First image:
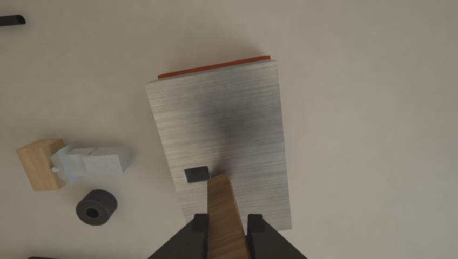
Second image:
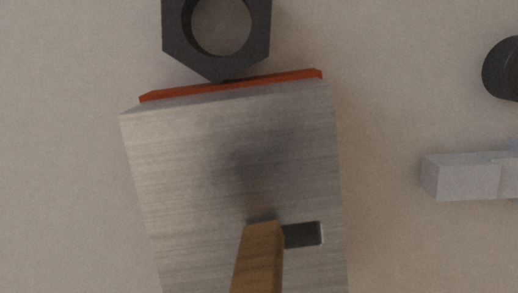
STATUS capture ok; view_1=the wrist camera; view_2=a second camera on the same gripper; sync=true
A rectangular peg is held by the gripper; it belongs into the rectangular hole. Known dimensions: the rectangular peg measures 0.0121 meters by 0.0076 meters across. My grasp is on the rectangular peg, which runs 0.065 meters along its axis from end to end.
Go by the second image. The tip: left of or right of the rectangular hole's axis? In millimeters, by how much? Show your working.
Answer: Tip at [263, 232], rectangular hole at [301, 236]
Gap along the axis ≈ 2.6 mm
Pushed straight in, it lands at [263, 228]
Its miss has a component of 36.1 px left
Scale that way ≈ 2.96 px/mm
Offset = 36.1 / 2.96 = 12.2 mm
Answer: left, 12.2 mm
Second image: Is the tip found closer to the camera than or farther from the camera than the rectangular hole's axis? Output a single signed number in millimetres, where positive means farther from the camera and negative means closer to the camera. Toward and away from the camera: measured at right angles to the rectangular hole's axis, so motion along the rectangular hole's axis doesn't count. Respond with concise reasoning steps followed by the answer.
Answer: The second image: tip at [263, 232], rectangular hole at [301, 236]
The first image: tip at [219, 181], rectangular hole at [197, 175]
Let g be the gap along the axis, d the offset away from the second image's camera, and s the offset to the right in the second image
s ≈ -12.2 mm
In the second image it looks -3.9 mm out along the axis: 0.53 g + 0.84 d + 0.08 s = -3.9
In the first image it looks 0.6 mm out along the axis: 0.54 g - 0.75 d + 0.38 s = 0.6
Solving: g = 2.6 mm, d = -5.1 mm
Answer: -5.1
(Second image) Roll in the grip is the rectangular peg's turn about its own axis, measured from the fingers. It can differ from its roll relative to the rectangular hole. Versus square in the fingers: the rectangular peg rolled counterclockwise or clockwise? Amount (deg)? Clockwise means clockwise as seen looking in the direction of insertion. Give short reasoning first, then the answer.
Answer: Across its tip, its midline runs from [246, 235] to [281, 228]
Square in the fingers, that would run from [245, 230] to [282, 233]
So it's rolled about 20° counterclockwise
Answer: counterclockwise, 20 deg
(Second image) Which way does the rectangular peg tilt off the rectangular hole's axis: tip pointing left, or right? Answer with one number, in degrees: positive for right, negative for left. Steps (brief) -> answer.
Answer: Tip at [263, 232]
20 mm back along its center line: [257, 278]
If it were straight, that would be at [265, 270]
The difference has a component of 9.6 px left
At about 3.63 px/mm, that's 9.6 / 3.63 = 2.6 mm
Its rear end leans asin(2.6 / 20) = 7° that way, so its tip points right
Answer: 7
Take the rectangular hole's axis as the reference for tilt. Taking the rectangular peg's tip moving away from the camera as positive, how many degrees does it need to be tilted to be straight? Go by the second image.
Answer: 7°
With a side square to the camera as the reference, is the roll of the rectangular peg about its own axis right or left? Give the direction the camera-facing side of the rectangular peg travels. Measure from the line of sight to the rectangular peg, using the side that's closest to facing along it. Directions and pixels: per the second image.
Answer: left
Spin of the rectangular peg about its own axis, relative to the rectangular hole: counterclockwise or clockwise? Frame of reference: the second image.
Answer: counterclockwise
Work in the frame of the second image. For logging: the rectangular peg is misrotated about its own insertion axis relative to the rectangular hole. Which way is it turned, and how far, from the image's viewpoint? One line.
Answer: counterclockwise 10 degrees
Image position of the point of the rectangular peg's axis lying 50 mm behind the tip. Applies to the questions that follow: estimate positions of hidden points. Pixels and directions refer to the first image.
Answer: [228, 246]
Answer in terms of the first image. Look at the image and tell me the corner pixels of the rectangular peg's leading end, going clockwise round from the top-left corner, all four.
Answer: [207, 179], [227, 172], [231, 183], [211, 191]
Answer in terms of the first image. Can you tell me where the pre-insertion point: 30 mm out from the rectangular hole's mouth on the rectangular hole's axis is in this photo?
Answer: [187, 211]
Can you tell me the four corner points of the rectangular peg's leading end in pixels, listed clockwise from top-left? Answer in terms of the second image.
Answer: [242, 226], [278, 219], [284, 237], [250, 244]
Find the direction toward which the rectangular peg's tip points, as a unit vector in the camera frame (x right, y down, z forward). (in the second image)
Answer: [0.10, -0.42, 0.90]
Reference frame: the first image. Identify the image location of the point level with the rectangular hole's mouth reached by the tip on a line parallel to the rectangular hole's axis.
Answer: [219, 179]
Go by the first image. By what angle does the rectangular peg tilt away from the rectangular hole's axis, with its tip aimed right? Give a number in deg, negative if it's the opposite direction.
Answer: -4
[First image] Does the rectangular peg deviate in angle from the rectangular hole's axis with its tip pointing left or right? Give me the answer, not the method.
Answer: left
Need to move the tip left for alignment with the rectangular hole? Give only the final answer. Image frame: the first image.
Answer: yes
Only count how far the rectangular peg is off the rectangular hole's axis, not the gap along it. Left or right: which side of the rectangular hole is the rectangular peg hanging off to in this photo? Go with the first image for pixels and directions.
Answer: right
